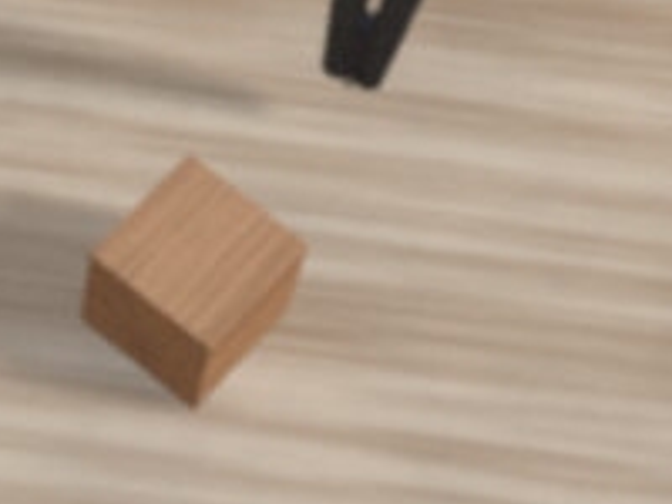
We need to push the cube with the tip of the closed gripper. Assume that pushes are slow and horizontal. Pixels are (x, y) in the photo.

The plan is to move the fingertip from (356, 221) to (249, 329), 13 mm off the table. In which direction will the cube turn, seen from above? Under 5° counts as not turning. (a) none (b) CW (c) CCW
b
